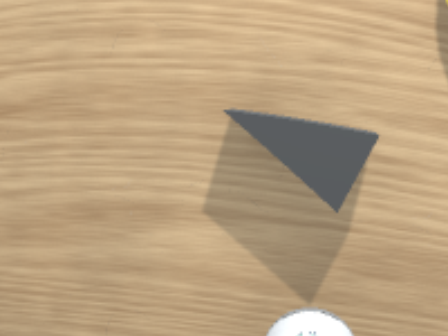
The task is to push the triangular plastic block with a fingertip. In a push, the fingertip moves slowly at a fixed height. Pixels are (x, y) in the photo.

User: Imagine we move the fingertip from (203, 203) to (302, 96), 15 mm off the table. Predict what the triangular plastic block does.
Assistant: It slides, and turns clockwise by about 55° (seen from above).
